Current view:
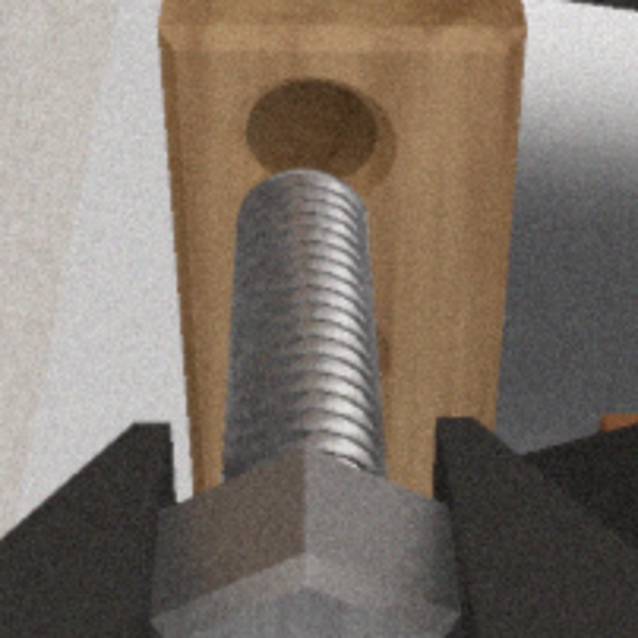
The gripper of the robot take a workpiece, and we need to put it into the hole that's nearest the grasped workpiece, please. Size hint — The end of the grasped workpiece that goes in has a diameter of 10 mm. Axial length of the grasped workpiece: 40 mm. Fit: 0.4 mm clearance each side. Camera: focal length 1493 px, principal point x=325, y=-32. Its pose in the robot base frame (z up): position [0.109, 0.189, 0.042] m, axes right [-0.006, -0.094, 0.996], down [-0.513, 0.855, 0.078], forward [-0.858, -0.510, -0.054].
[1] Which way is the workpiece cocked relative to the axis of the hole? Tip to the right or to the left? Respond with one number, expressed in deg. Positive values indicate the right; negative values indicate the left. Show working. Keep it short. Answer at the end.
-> Tip at x=301, y=220
30 mm back along its center line: x=305, y=541
If it were straight, that would be at x=284, y=574
The difference has a component of 18.5 px to the right
At about 17.56 px/mm, that's 18.5 / 17.56 = 1.1 mm
Its rear end leans asin(1.1 / 30) = 2° that way, so its tip points to the left
So: -2

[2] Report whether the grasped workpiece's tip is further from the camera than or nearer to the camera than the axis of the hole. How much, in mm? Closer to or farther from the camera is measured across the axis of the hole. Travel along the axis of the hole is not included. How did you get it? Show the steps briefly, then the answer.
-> Tip at x=301, y=220, hole at x=310, y=145
Gap along the axis ≈ 10.9 mm
Pushed straight in, it lands at x=305, y=129
Its miss has a component of 16.5 px nearer to the camera
Scale that way ≈ 9.71 px/mm
Offset = 16.5 / 9.71 = 1.7 mm
So: Nearer, 1.7 mm

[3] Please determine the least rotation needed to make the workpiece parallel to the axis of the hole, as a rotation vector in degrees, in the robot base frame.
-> [-2, 1, 5]

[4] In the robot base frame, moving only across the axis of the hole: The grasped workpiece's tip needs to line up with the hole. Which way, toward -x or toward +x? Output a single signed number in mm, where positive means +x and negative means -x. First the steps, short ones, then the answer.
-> Move to the right ≈ 0.5 mm, along [-0.03, -0.06, 1.00]
Move further from the camera ≈ 1.7 mm, along [-0.89, 0.45, 0.00]
x: 0.5 × -0.03 + 1.7 × -0.89 = -1.5 mm
So: -1.5

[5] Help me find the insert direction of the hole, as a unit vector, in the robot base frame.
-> [-0.45, -0.89, -0.07]

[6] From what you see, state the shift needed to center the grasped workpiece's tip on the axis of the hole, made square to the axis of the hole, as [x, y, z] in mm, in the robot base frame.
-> [-1.5, 0.7, 0.5]
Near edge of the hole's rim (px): x=313, y=92
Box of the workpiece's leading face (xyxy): [237, 167, 365, 271]
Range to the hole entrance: 12.2 cm
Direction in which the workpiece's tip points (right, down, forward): [-0.02, -0.45, 0.89]
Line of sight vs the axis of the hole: 39°
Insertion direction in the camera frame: [0.02, -0.53, 0.85]
